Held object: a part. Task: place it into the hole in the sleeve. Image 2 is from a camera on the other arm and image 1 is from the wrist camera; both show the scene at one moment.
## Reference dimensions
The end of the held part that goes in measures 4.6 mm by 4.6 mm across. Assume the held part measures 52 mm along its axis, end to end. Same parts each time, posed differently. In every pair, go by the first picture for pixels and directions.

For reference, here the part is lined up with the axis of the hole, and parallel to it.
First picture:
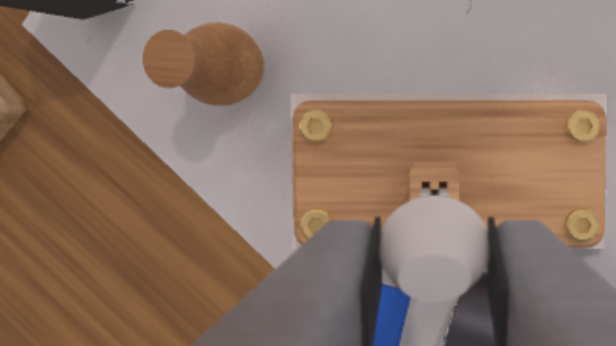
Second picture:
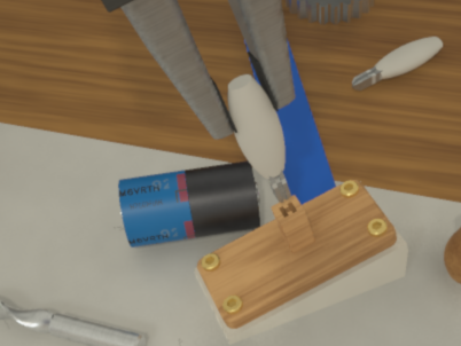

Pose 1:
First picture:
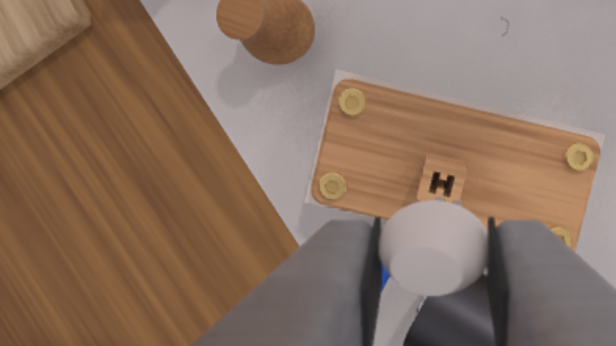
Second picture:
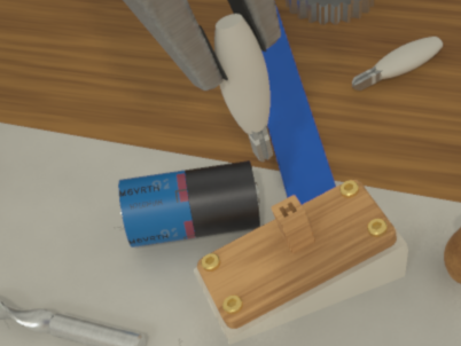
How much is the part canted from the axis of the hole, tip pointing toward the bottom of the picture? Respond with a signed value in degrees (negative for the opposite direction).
3
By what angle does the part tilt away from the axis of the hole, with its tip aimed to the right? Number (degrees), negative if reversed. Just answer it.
3
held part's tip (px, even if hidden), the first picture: [447, 210]
